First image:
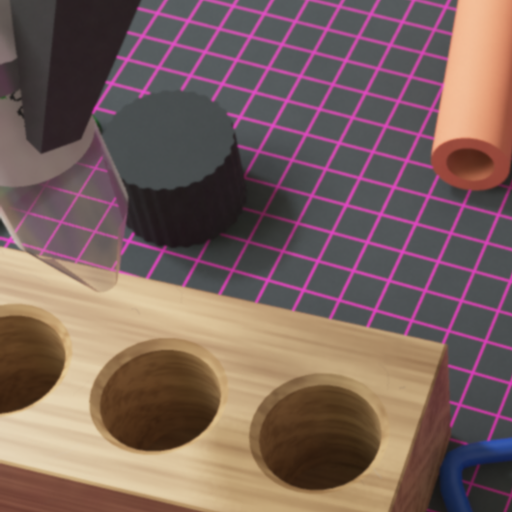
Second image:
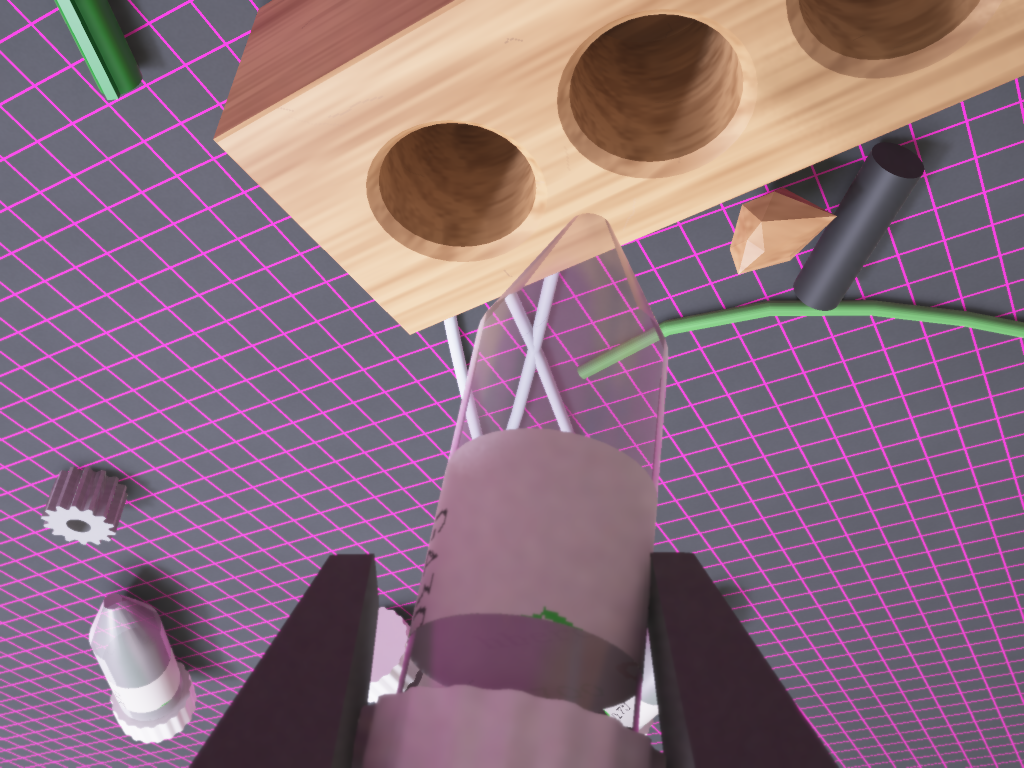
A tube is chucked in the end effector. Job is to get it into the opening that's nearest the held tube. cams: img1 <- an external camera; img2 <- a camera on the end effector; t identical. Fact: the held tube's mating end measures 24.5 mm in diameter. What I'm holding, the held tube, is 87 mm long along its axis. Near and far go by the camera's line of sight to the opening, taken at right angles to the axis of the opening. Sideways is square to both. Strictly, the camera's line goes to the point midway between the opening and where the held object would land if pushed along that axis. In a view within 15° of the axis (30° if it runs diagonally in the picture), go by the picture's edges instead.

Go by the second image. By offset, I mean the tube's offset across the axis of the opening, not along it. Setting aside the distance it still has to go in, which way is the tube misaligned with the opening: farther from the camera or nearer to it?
Nearer
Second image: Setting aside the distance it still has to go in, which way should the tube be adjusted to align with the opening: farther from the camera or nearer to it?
Farther
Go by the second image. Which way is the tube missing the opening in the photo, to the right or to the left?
It's missing it to the left.
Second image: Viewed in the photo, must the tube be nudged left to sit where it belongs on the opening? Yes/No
No
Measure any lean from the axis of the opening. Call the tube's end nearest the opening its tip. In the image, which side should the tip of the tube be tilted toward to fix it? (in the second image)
Left
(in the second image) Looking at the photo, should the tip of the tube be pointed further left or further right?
It should be pointed further left.
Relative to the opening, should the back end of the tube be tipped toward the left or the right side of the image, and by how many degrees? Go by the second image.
Toward the right side, 7 degrees
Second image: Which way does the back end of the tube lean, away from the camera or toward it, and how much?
Away from the camera, 2 degrees.
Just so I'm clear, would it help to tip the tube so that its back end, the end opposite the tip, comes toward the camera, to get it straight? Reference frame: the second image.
Yes
